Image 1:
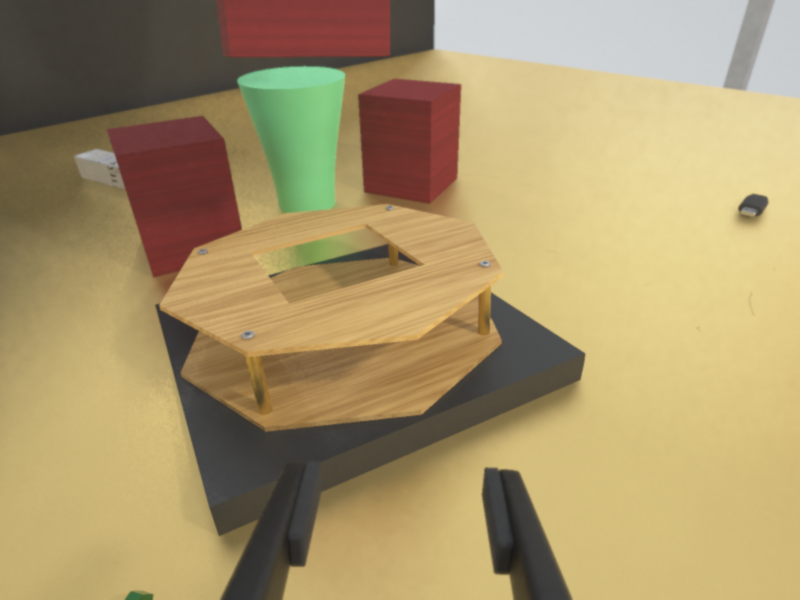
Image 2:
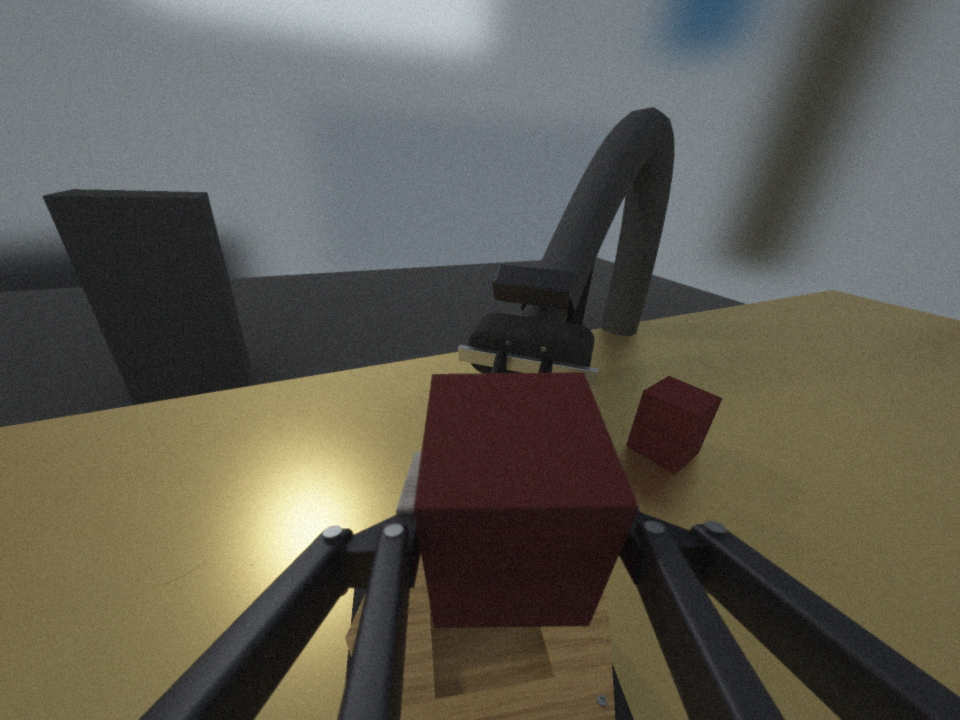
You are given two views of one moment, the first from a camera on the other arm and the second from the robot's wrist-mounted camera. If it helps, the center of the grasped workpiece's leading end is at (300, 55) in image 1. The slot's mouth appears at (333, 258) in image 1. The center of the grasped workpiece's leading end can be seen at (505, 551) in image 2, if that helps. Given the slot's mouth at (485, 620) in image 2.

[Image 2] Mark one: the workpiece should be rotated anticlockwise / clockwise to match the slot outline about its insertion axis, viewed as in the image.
anticlockwise

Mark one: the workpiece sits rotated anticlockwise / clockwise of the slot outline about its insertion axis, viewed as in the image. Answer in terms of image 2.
clockwise

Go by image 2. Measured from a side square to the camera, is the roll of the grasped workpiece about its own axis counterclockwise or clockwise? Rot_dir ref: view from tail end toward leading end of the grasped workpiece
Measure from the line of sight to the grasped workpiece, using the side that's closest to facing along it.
counterclockwise

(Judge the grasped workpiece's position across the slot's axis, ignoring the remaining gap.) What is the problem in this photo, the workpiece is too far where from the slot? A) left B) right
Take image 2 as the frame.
B

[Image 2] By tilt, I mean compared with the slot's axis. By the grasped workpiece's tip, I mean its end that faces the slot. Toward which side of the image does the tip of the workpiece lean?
Right

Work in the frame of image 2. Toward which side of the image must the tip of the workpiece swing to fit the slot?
Left

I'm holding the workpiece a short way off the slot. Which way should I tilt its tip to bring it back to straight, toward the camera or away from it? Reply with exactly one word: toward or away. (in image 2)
toward

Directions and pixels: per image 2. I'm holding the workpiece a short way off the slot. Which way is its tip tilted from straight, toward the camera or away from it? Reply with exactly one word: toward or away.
away

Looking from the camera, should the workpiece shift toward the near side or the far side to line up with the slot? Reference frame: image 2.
Far side

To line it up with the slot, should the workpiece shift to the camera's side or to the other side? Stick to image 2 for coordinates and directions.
the other side
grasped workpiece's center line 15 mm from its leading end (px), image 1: (297, 9)
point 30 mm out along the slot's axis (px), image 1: (324, 189)
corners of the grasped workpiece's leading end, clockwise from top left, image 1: (223, 55), (352, 54), (390, 56), (230, 57)
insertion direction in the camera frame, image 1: [0.06, 0.87, 0.48]
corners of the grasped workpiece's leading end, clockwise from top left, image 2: (443, 494), (559, 493), (588, 626), (433, 628)
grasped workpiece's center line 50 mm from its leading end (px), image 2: (512, 469)
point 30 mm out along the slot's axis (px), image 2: (490, 591)
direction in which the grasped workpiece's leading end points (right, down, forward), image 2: [0.01, 0.81, 0.59]
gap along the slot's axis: 78.6 mm
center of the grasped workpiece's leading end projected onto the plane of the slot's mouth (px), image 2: (487, 638)
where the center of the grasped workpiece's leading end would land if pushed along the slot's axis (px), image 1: (327, 251)

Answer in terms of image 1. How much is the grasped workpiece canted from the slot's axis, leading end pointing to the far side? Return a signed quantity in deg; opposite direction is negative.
-3

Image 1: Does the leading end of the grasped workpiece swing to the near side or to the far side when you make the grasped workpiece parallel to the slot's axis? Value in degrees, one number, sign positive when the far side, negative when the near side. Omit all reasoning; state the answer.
+3
